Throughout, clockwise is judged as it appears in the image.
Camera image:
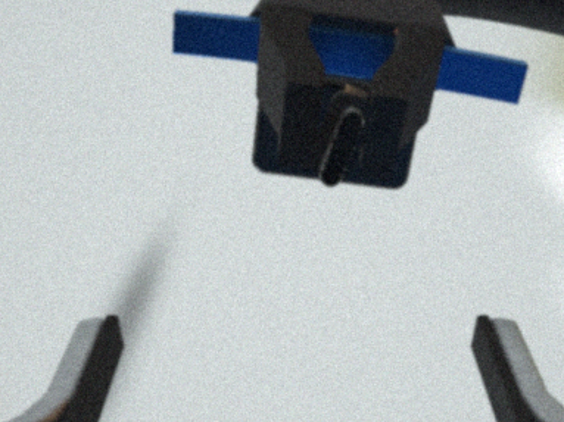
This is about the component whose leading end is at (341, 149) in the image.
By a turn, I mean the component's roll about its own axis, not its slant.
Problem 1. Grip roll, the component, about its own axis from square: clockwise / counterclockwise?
Clockwise
